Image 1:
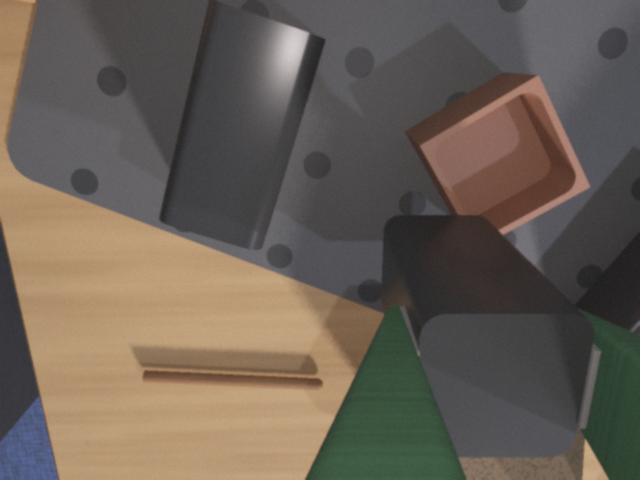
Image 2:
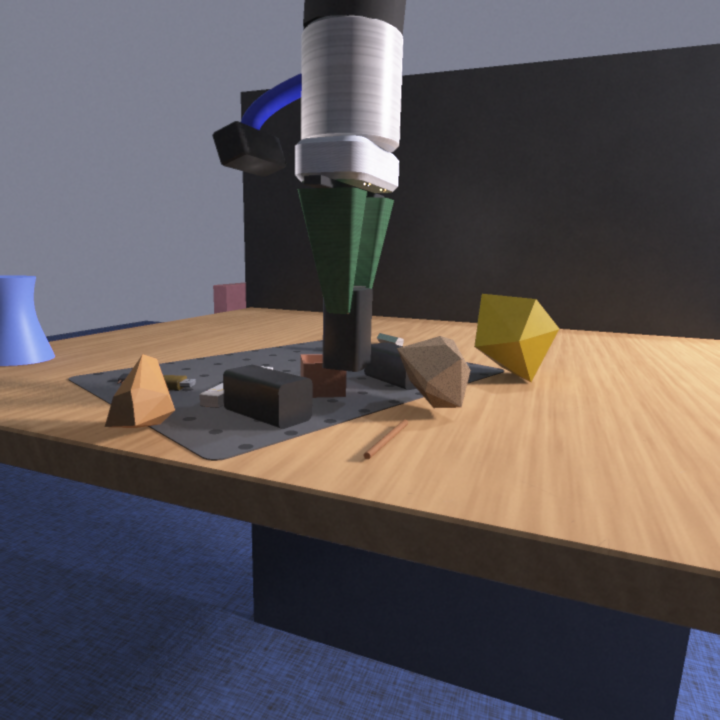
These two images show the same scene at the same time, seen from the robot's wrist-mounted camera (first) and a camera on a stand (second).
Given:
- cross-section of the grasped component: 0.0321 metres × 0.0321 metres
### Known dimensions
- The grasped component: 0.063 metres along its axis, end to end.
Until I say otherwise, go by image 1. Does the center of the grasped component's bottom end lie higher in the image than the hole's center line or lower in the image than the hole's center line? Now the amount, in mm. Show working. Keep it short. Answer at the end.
Leading end at (435,265), hole at (506,166)
Gap along the axis ≈ 0.1 mm
Pushed straight in, it lands at (434,265)
Its miss has a component of 99.0 px toward the bottom of the picture
Scale that way ≈ 3.27 px/mm
Offset = 99.0 / 3.27 = 30.3 mm
=> 30.3 mm lower
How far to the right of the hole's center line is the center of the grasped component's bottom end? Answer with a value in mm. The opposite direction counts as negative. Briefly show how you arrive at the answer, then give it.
Leading end at (435,265), hole at (506,166)
Gap along the axis ≈ 0.1 mm
Pushed straight in, it lands at (434,265)
Its miss has a component of 62.0 px left
Scale that way ≈ 3.4 px/mm
Offset = 62.0 / 3.4 = 18.2 mm
=> -18.2
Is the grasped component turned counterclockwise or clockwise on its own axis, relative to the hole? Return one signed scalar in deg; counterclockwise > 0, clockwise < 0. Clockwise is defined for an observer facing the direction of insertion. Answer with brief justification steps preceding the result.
Across its leading end, its midline runs from (382,265) to (487,265)
Matched to the hole, that would run from (388,290) to (482,239)
So it's rolled about 32° clockwise
=> -32
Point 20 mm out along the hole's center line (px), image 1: (532,182)
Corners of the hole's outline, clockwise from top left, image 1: (429,148), (534,85), (581,184), (480,240)
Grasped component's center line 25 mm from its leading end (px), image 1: (454,301)
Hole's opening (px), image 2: (322,358)
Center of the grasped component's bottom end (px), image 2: (346,366)
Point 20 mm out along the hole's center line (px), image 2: (323,335)
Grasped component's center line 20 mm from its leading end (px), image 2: (347,341)
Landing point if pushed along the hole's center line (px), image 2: (346,366)
